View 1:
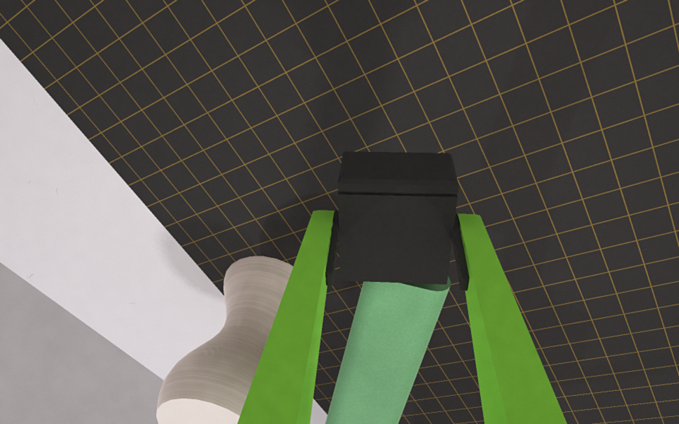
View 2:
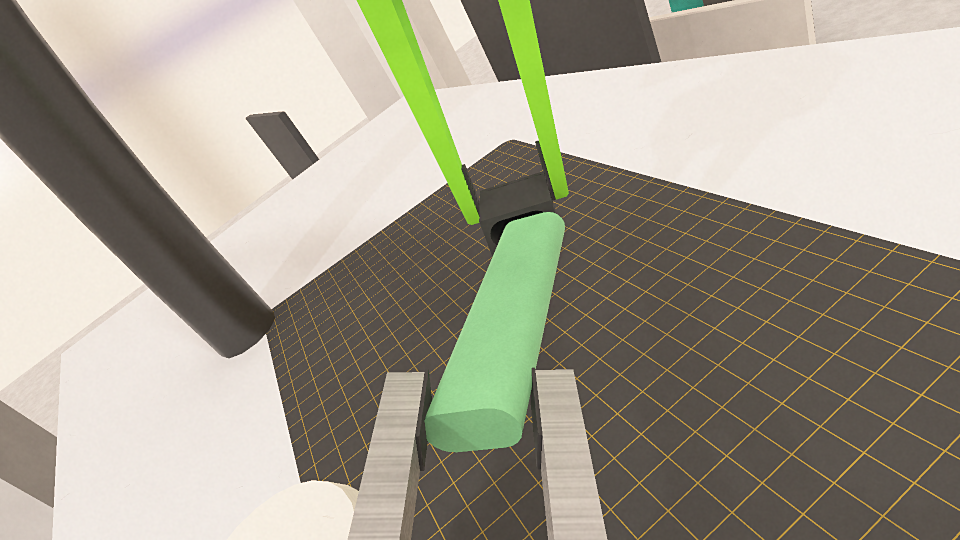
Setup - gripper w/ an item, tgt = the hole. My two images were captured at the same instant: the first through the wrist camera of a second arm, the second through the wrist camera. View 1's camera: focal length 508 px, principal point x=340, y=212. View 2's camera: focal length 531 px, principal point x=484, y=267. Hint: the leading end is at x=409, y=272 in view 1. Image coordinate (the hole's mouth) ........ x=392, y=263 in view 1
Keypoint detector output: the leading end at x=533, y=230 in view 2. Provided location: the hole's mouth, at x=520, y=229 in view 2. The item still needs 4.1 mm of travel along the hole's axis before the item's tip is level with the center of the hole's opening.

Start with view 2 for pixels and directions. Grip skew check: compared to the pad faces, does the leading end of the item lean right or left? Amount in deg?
Right, 12.3°

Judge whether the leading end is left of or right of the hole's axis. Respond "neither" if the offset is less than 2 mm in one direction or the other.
Right

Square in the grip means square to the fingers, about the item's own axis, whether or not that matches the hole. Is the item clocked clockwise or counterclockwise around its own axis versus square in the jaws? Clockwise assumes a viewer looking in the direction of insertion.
Counterclockwise

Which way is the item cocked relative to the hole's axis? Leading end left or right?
Right

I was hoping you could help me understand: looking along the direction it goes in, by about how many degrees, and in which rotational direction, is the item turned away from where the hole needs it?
3.5° counterclockwise

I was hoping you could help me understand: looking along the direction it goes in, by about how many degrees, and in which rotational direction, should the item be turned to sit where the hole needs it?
3.5° clockwise
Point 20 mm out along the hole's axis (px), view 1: x=390, y=306
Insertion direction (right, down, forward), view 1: [-0.02, -0.84, -0.54]
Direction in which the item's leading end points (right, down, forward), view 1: [0.19, -0.85, -0.49]
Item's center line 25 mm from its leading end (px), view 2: x=525, y=257
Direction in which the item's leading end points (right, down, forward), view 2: [0.22, -0.51, 0.83]
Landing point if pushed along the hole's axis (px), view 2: x=533, y=226
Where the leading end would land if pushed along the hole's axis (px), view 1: x=410, y=263

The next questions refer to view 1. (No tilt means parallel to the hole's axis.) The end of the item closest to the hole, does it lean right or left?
It leans right.
